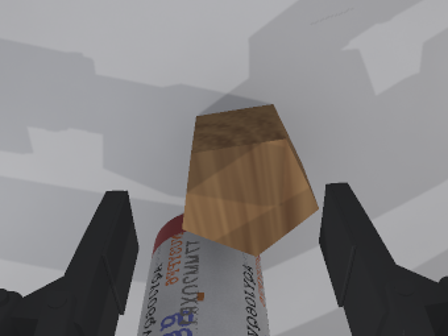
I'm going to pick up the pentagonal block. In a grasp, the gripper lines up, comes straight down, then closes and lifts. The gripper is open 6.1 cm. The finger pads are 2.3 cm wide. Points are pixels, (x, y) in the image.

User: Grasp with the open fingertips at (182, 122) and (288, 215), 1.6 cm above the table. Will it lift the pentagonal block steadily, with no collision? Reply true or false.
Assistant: true
